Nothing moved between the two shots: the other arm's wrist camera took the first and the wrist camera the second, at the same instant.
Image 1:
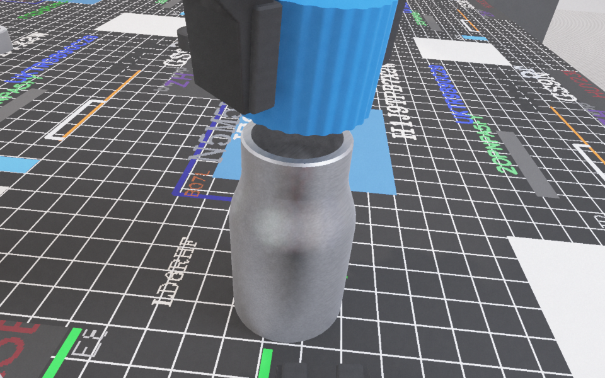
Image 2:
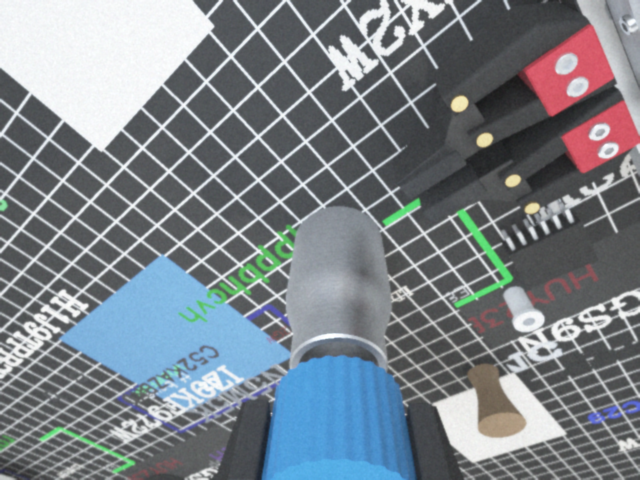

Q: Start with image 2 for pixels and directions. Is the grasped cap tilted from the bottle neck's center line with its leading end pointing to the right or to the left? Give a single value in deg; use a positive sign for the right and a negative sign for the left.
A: 0
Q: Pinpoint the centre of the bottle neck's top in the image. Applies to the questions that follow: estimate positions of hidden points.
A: [338, 368]
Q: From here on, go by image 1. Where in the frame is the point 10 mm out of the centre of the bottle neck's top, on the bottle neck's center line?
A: [299, 102]
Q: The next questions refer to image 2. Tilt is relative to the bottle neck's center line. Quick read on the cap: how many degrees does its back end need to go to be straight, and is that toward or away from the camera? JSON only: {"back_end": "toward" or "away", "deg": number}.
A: {"back_end": "away", "deg": 5}
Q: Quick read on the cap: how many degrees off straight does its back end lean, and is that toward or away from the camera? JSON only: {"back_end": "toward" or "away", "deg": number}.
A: {"back_end": "toward", "deg": 5}
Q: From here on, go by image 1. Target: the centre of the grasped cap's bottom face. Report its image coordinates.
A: [300, 97]
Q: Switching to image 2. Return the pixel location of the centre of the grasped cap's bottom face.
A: [337, 400]
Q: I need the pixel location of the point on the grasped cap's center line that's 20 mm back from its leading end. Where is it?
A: [338, 465]
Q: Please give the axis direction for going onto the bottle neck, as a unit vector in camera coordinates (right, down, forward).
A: [0.04, -0.57, 0.82]
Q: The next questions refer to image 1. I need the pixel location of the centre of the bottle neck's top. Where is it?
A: [297, 134]
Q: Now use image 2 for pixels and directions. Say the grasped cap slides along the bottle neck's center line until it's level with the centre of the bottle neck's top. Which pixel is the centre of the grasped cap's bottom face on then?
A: [337, 368]
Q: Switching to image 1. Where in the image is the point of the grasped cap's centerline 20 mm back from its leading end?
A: [309, 23]
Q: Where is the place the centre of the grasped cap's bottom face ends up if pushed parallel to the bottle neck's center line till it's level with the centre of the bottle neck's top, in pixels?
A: [298, 134]
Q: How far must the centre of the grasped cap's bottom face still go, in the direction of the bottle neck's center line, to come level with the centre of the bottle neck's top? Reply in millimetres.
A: 11.5 mm
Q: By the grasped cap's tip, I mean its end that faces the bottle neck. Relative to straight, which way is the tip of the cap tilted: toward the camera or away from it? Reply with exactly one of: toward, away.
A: away
